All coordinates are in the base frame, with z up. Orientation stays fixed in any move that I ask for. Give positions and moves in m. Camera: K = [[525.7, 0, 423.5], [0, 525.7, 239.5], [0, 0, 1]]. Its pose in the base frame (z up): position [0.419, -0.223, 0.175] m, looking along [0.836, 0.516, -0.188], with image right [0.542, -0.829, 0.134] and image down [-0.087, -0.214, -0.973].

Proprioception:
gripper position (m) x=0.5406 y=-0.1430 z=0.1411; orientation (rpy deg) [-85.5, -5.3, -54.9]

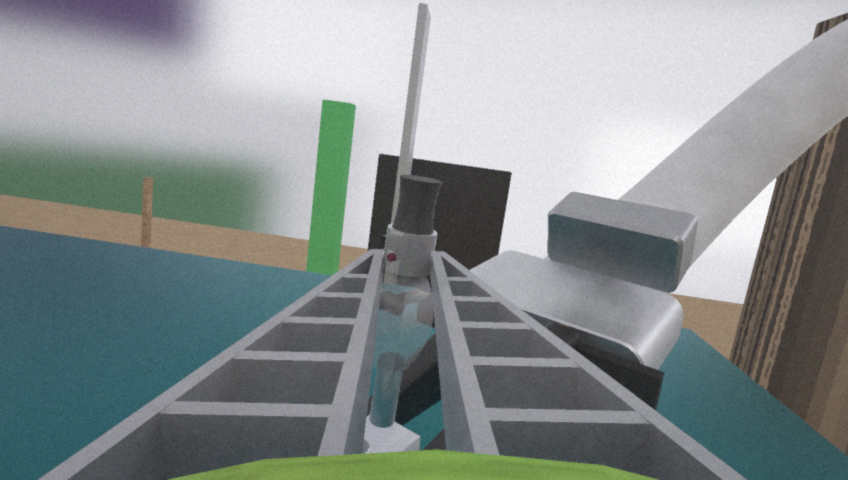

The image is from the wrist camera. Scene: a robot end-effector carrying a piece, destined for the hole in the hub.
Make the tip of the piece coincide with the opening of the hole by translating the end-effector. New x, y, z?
x=0.5393 y=-0.1360 z=0.1302
